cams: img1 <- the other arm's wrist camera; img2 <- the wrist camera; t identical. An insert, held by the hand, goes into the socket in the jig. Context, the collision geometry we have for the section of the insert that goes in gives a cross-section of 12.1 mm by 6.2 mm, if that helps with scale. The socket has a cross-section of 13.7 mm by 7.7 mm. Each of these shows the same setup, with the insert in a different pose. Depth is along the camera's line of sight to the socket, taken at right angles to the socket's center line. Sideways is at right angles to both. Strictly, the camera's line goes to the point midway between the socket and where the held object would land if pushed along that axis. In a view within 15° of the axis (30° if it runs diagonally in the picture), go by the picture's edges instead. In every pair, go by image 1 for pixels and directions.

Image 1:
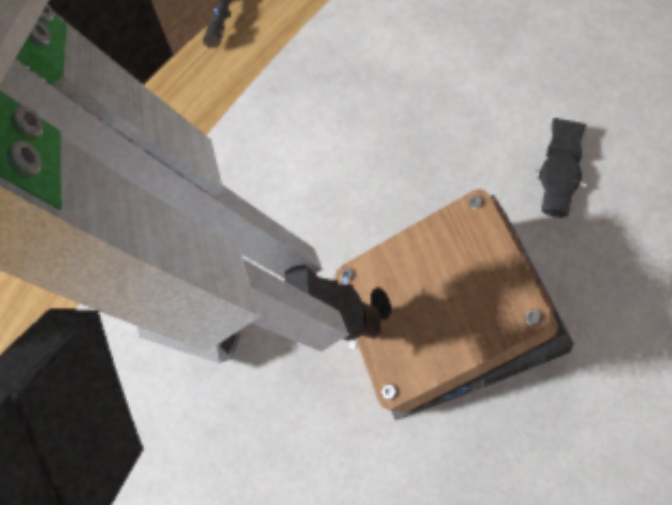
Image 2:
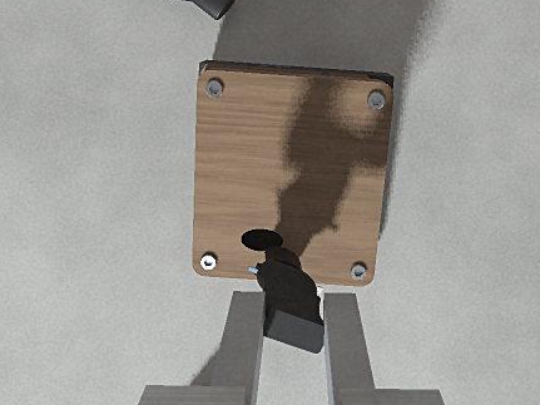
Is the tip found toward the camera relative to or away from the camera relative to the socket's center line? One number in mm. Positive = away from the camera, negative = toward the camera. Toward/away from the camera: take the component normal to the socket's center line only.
-3.3

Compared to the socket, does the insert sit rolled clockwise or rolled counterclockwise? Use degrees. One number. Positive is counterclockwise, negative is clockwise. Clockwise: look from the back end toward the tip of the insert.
-19

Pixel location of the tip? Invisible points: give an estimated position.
(373, 322)

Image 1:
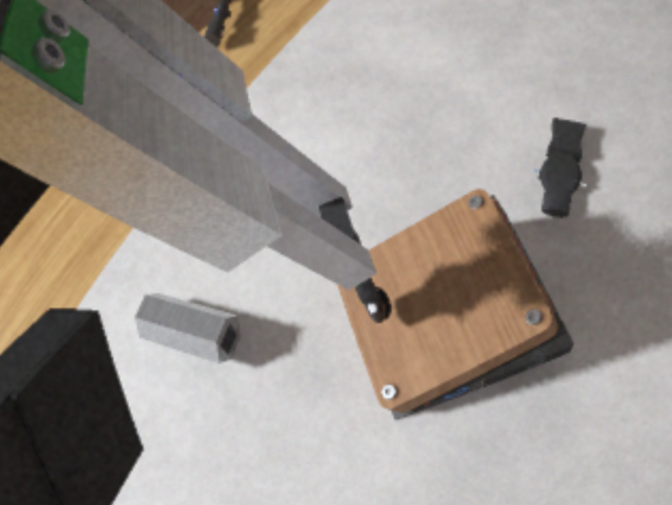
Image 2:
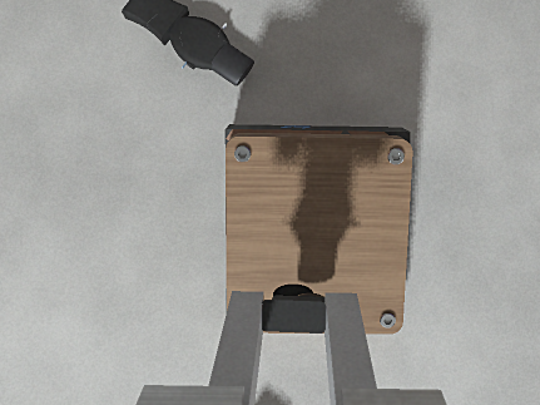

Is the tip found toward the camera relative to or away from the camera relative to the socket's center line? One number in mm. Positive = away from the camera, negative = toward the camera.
-4.8

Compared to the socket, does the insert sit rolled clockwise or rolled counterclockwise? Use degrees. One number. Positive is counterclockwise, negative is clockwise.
0

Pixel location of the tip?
(376, 309)

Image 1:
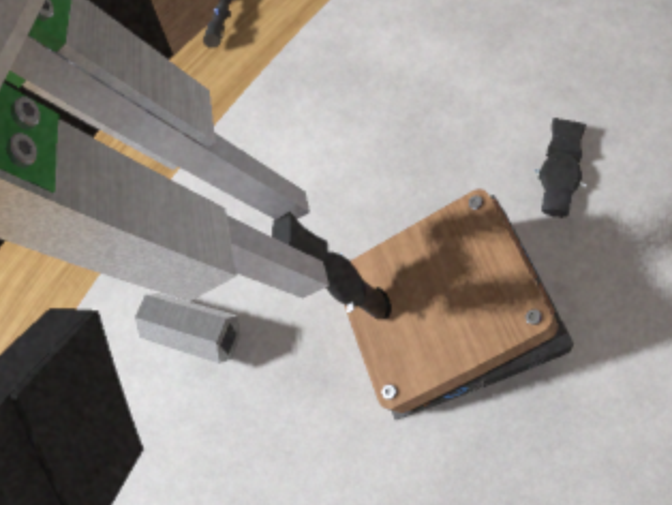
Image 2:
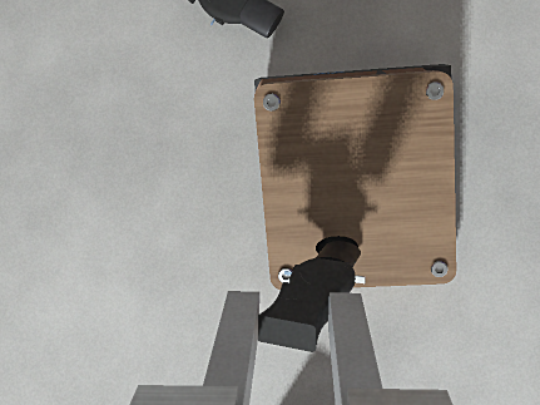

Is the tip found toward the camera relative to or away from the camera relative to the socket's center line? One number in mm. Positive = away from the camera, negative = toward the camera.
-1.6

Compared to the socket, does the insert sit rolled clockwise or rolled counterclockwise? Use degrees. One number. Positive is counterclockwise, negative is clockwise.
-5

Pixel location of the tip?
(379, 306)
